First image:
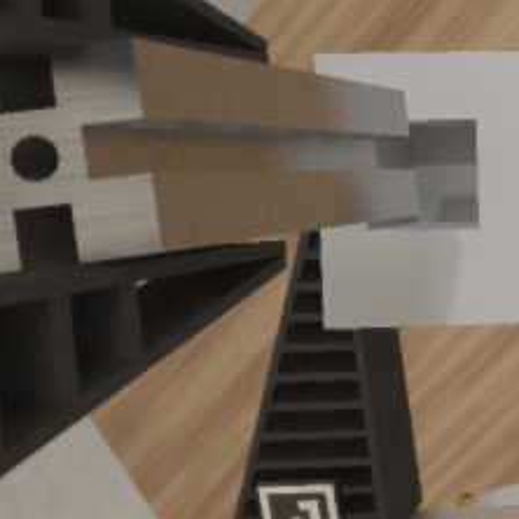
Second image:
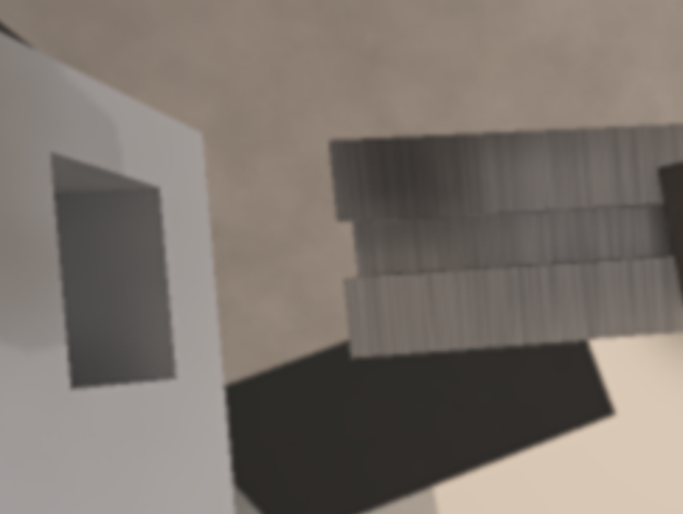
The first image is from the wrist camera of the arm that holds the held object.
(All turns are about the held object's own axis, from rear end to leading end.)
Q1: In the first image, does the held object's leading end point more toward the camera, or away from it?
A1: Away

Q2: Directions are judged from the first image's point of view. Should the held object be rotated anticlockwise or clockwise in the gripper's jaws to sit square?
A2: Clockwise
